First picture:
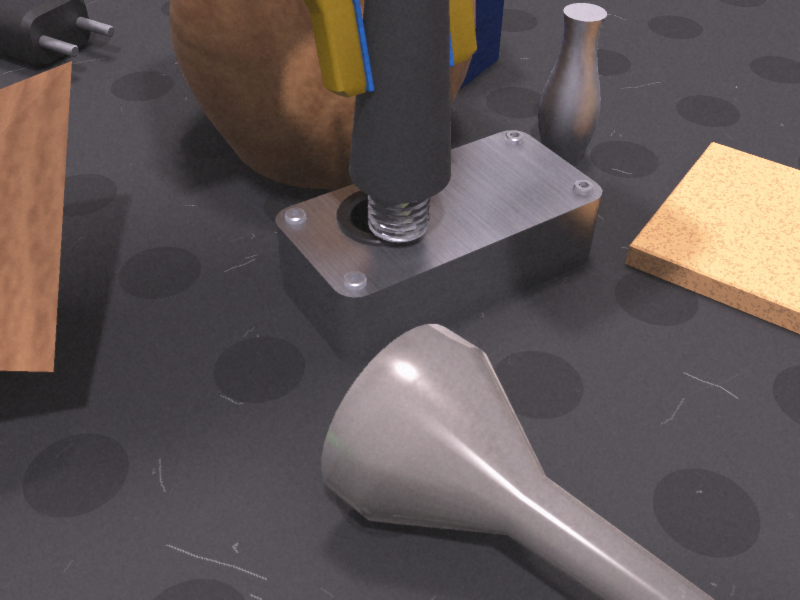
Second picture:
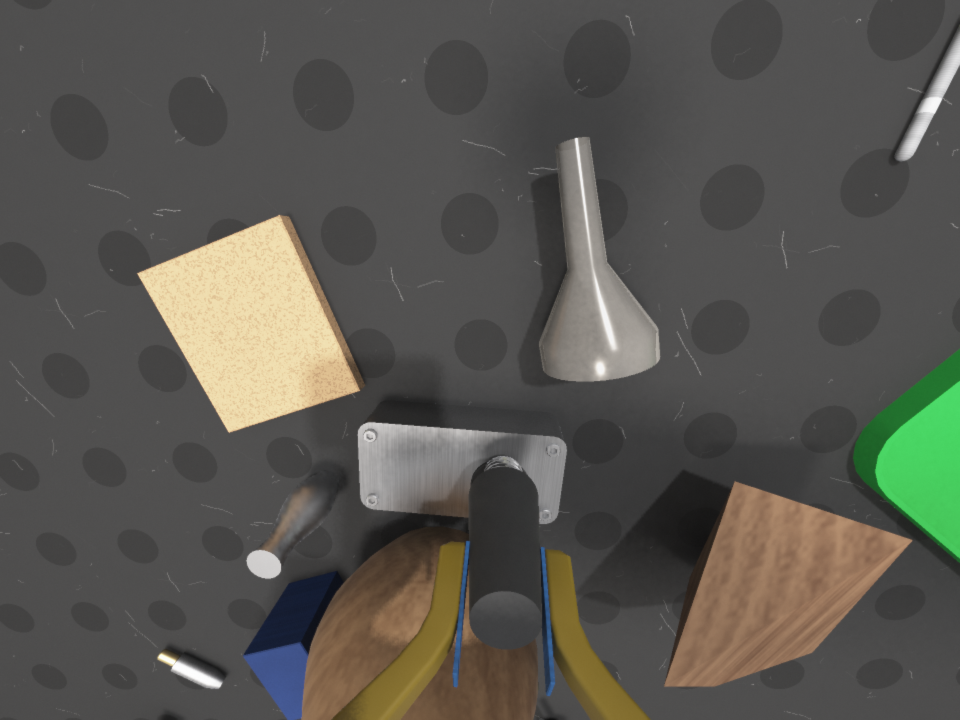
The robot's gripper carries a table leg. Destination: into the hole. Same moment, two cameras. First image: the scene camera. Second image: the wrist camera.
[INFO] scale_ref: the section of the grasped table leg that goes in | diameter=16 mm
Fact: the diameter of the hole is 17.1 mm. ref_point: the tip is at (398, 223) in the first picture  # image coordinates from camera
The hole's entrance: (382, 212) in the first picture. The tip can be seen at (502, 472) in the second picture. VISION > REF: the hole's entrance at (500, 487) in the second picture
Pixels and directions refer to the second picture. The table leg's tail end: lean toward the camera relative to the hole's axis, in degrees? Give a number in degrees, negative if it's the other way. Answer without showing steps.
2
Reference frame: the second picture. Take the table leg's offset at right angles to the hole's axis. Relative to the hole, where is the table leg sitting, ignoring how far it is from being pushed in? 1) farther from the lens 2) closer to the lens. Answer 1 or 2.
2
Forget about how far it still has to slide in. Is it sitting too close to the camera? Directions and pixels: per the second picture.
Yes
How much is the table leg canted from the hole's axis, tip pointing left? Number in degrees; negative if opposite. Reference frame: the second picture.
0
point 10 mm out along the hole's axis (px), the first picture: (382, 181)
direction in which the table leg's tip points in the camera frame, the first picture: [-0.04, 0.71, 0.70]
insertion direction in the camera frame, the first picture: [-0.02, 0.74, 0.68]
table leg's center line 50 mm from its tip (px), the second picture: (504, 572)
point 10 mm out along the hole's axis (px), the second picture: (500, 503)
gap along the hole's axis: 2 mm
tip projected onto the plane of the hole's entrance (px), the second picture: (502, 470)
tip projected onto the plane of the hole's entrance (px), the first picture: (397, 229)
